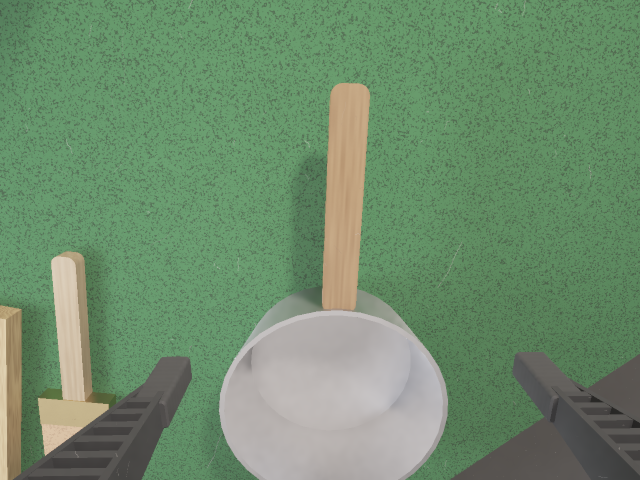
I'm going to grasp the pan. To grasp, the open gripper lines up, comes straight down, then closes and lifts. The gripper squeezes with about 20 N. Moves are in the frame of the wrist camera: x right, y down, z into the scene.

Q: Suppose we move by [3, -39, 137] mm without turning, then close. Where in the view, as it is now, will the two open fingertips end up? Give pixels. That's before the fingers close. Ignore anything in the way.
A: [262, 242] and [418, 240]

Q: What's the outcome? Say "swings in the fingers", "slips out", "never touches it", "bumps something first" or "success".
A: swings in the fingers

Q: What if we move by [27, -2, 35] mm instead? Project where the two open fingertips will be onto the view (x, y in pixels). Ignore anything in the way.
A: [286, 336] and [539, 332]

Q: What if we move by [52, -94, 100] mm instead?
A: [339, 144] and [520, 142]

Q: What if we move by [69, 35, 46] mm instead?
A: [386, 416] and [623, 413]

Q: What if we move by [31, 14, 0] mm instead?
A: [289, 410] and [610, 406]
